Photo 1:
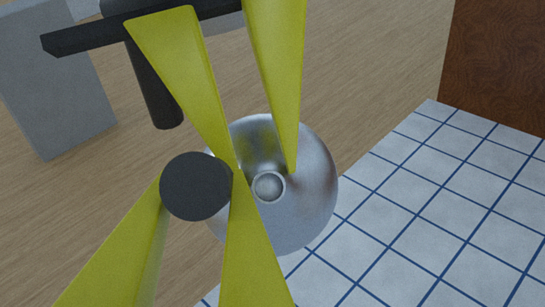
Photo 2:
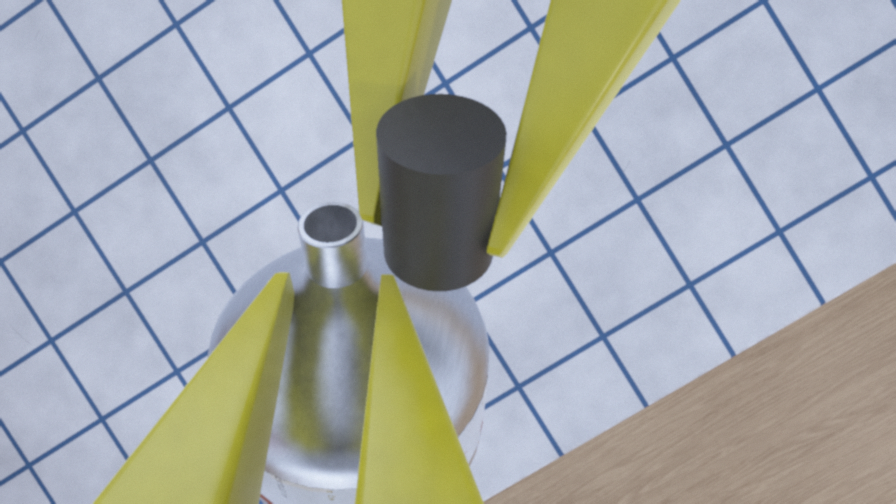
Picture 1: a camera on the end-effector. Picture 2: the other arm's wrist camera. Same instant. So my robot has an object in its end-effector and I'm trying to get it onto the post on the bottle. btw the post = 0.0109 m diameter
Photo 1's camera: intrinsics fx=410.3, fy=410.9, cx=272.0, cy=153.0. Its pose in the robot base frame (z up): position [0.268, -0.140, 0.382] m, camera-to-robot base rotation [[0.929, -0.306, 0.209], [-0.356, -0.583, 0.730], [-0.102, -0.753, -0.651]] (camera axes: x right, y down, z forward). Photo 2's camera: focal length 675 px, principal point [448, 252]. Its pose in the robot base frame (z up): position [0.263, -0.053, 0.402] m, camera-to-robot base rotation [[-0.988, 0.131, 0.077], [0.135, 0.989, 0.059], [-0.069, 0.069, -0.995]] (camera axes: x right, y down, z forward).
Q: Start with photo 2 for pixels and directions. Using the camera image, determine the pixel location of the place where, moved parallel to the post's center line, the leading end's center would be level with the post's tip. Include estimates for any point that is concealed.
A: [438, 252]
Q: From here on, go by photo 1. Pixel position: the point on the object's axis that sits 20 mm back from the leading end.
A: [196, 185]
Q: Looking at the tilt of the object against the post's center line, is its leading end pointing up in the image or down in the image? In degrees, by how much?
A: 0°
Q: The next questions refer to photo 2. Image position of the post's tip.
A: [330, 223]
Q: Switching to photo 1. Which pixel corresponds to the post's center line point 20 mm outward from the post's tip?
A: [270, 189]
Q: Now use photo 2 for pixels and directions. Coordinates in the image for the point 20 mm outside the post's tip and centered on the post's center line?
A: [314, 125]
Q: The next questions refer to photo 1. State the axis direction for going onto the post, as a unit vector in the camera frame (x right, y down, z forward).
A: [-0.03, 0.06, 1.00]
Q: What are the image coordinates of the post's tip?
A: [269, 187]
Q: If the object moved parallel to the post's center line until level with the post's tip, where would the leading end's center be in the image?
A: [207, 183]
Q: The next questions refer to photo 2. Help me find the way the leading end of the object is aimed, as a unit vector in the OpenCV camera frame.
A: [-0.03, 0.68, 0.74]
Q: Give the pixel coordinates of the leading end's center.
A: [438, 250]
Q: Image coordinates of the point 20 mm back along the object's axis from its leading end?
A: [441, 151]
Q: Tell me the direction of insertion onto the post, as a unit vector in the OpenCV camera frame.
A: [-0.02, 0.67, 0.74]
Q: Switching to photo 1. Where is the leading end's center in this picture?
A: [206, 184]
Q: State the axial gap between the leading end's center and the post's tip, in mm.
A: 1 mm
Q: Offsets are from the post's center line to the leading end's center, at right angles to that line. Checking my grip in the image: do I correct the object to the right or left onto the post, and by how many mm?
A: Right, 19 mm
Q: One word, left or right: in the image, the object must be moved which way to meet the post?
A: right
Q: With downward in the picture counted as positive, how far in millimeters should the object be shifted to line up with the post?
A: +1 mm
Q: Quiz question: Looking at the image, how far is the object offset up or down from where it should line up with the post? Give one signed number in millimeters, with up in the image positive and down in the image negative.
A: +1 mm
